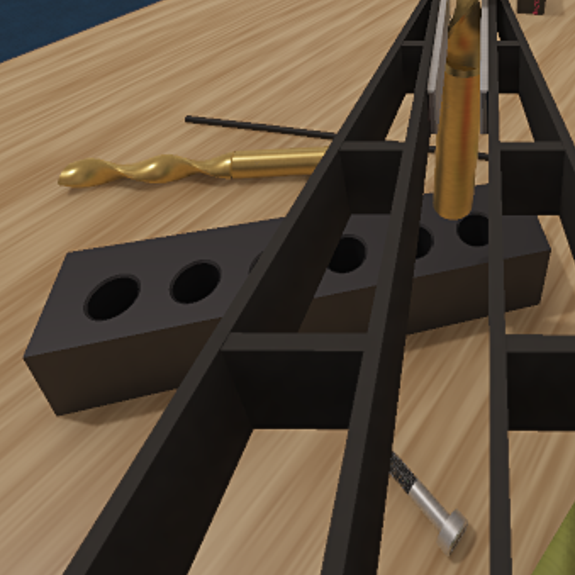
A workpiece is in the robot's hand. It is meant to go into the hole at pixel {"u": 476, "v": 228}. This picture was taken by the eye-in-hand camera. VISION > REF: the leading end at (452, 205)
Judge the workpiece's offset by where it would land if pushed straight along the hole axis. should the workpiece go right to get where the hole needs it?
yes

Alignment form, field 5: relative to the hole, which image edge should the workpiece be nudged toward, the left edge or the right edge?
Right edge

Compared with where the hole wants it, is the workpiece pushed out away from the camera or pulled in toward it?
Pulled in
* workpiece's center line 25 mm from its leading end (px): (457, 136)
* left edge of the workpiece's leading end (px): (436, 204)
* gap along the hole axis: 2.62 cm
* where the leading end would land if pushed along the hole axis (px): (448, 266)
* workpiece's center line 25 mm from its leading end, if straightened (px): (457, 136)
